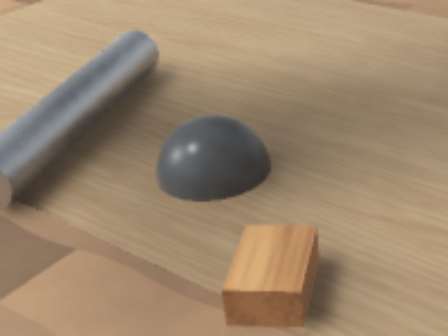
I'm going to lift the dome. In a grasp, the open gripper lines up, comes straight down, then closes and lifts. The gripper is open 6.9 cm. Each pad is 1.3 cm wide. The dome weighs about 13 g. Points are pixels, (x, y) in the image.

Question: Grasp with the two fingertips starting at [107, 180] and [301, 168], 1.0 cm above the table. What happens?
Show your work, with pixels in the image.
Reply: Way in: clear.
The fingers overlap it by 0.7 cm from their tips.
They meet a corner or a slope.
That's too steep for friction to hold.
Answer: It slips out as the fingers close.
